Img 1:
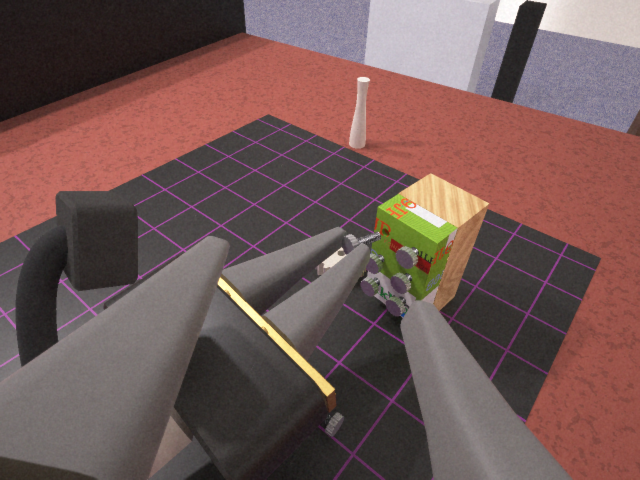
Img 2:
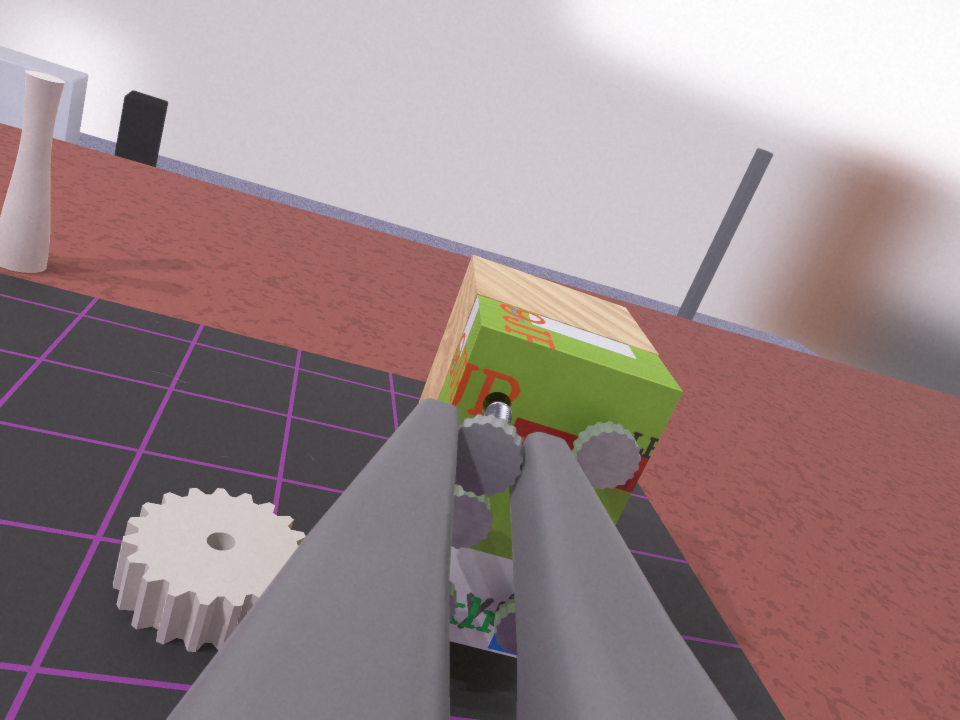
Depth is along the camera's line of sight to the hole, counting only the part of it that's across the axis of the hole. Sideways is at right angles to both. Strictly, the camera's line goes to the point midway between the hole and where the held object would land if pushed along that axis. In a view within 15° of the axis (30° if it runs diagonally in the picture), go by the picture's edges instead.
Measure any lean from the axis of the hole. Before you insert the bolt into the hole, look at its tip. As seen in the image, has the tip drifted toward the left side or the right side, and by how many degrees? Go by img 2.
The right side, 9 degrees

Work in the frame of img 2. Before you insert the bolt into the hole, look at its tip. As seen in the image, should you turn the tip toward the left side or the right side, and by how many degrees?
The left side, 9 degrees

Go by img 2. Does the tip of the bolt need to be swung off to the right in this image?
No.

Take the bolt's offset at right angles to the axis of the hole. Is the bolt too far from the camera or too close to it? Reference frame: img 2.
Too close to the camera, by 1 mm.

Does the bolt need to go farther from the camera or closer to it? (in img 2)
Farther from the camera, by 1 mm.

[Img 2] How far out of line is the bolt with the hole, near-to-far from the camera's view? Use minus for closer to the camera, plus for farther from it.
-1 mm

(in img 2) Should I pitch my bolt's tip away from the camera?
No.

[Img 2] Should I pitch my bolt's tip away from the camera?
No.

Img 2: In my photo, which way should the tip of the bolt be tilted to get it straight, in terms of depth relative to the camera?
Toward the camera
